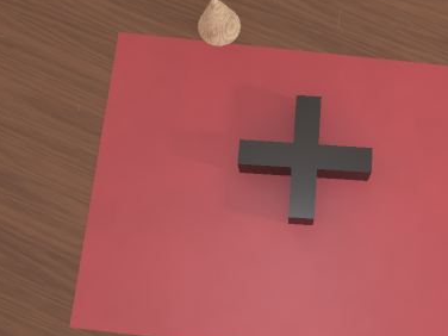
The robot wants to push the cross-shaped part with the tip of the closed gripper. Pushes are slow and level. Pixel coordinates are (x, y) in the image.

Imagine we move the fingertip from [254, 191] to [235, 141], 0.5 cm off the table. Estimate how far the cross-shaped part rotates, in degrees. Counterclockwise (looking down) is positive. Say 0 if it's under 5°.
-28
